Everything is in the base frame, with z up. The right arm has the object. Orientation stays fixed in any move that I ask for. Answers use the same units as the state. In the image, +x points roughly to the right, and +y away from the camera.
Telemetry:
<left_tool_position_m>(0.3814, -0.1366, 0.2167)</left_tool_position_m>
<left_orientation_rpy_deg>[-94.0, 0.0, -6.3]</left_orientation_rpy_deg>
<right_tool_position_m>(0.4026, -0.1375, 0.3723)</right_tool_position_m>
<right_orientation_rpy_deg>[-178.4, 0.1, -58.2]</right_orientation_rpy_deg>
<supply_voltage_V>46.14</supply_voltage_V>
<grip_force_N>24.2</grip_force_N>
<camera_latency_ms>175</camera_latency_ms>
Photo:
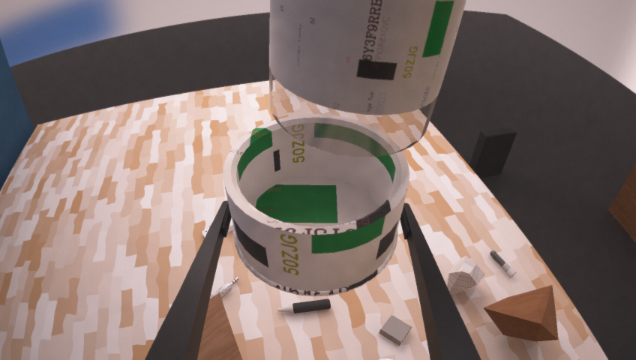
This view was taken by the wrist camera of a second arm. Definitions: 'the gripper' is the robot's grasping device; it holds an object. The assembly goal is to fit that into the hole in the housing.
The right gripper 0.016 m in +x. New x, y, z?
(0.4186, -0.1375, 0.3723)
